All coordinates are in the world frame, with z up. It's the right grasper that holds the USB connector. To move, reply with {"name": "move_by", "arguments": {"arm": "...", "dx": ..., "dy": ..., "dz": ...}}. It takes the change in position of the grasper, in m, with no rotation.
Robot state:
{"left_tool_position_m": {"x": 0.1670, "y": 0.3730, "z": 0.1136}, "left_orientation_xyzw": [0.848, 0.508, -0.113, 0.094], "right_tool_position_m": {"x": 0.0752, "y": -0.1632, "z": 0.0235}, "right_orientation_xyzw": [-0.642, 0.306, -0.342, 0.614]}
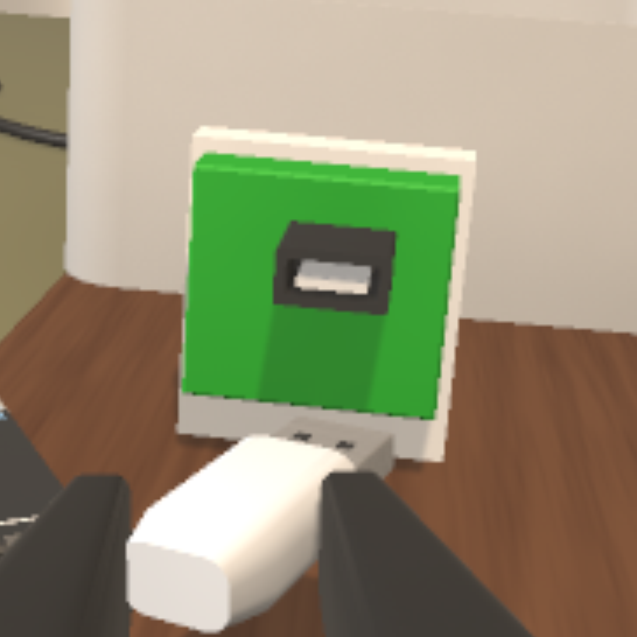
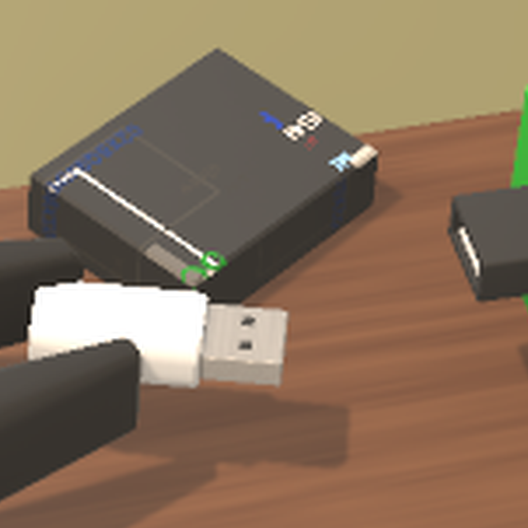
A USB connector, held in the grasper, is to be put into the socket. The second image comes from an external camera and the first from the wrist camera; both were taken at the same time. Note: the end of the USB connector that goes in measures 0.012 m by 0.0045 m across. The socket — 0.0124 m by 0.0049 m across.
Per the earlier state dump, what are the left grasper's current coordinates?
{"x": 0.1670, "y": 0.3730, "z": 0.1136}

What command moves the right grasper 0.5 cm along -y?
{"name": "move_by", "arguments": {"arm": "right", "dx": 0.0000, "dy": -0.0050, "dz": 0.0000}}
